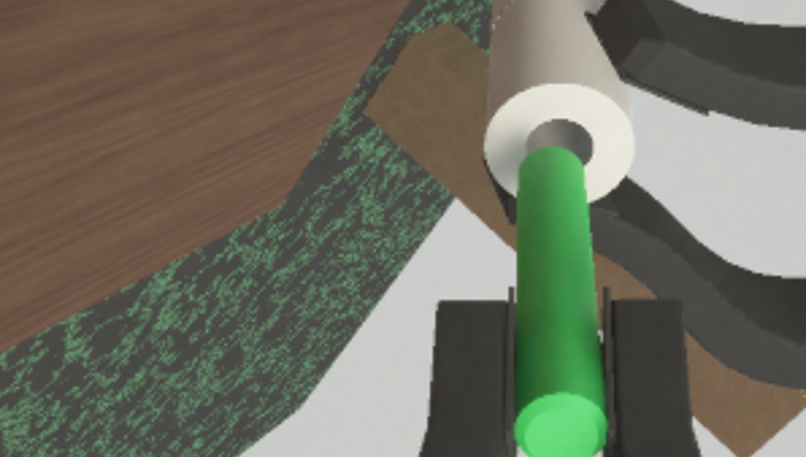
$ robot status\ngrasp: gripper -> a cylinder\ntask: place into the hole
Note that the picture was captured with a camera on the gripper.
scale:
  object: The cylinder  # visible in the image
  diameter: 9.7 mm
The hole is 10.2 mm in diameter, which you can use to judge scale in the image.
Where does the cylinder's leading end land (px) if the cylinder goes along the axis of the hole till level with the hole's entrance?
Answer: x=550, y=145

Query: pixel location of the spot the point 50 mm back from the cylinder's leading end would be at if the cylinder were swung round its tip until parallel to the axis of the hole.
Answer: x=554, y=431

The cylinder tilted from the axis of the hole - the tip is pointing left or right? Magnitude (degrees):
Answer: left, 1°

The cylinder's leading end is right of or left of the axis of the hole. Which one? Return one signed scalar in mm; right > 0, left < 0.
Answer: -1

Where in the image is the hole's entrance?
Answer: x=559, y=148

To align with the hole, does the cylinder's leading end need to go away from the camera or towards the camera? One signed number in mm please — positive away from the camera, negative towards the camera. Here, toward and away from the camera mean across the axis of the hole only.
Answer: 0

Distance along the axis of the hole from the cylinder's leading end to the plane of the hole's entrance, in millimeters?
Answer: 7 mm

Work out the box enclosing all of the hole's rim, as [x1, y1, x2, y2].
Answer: [525, 119, 593, 176]

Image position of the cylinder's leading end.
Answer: x=551, y=173

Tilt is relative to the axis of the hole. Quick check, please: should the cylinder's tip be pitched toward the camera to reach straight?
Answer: Yes

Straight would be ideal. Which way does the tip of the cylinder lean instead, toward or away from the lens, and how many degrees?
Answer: Away from the lens, 9°
